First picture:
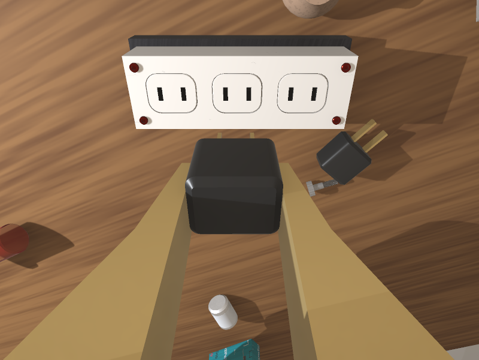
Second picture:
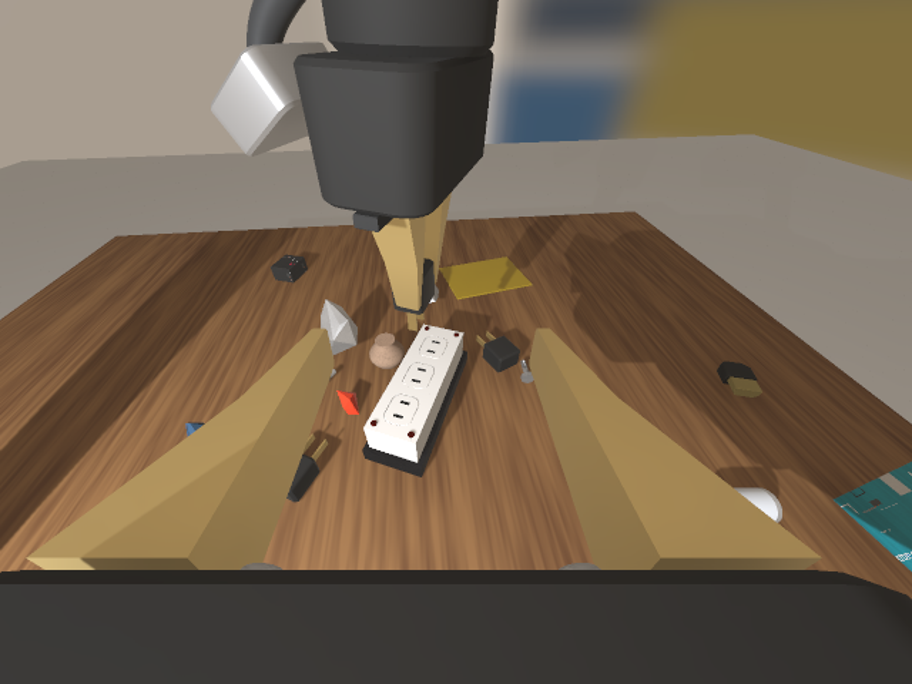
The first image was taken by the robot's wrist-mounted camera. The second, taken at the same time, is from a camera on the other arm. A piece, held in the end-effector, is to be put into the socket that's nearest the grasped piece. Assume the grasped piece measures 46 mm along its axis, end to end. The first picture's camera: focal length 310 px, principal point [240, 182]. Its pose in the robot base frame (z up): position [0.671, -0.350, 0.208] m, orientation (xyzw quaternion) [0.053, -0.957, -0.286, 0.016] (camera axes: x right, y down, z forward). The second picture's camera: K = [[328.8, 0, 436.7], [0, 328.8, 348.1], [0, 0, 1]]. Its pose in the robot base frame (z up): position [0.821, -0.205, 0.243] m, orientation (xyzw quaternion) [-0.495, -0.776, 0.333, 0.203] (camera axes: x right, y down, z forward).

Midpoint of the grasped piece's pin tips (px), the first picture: [235, 139]
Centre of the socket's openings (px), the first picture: [237, 94]
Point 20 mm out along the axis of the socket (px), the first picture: [236, 106]
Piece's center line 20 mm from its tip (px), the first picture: [235, 164]
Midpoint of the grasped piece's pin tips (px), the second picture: [416, 324]
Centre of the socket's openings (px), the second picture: [419, 375]
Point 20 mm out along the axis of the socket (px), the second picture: [417, 358]
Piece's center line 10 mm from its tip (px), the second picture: [415, 313]
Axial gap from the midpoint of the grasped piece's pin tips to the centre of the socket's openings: 54.5 mm
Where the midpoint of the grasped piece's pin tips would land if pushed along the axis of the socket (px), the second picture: [420, 375]
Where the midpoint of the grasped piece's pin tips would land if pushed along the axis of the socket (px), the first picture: [237, 96]
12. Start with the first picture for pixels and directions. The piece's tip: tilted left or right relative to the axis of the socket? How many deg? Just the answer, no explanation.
0.1° left
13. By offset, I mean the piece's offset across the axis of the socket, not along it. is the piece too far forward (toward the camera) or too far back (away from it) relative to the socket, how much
too far back, 1.3 mm
